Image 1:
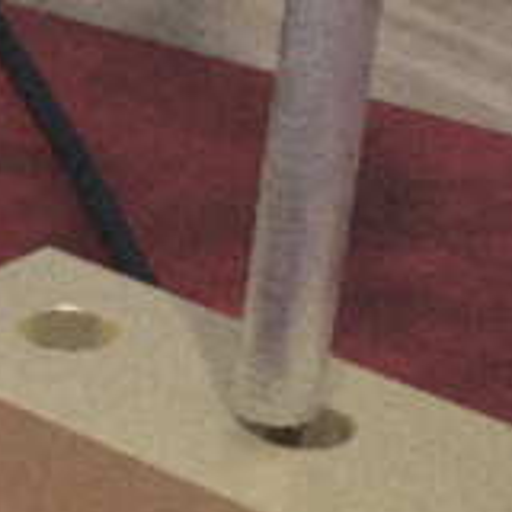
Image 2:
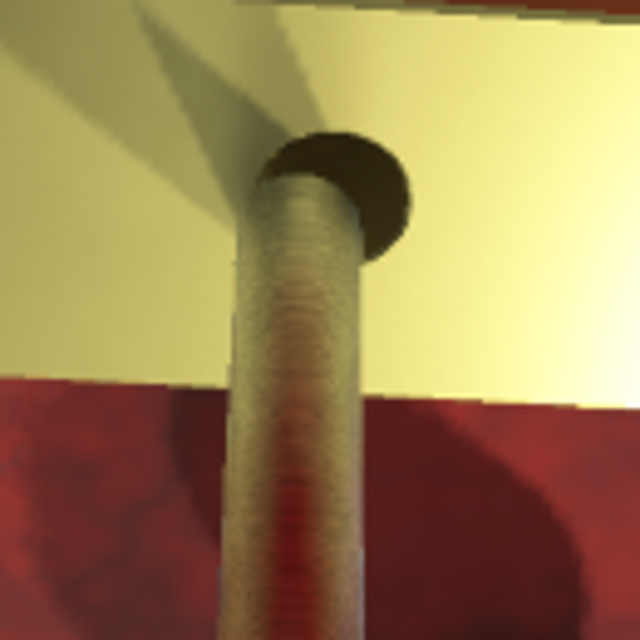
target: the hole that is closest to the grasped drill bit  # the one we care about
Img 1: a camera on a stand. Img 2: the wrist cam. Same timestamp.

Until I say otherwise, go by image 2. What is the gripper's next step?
Move the grasped drill bit 2 mm right and 1 mm to the near side. Then guide it straight in.
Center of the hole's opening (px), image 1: [301, 423]
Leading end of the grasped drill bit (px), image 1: [275, 413]
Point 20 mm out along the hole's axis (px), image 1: [337, 177]
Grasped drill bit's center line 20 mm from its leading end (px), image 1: [310, 166]
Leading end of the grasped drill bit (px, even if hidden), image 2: [299, 222]
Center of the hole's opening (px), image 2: [333, 201]
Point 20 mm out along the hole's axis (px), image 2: [332, 437]
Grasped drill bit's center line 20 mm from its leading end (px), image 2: [294, 459]
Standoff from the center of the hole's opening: 1 mm
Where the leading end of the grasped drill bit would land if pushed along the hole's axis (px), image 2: [299, 215]
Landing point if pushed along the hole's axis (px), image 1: [274, 420]
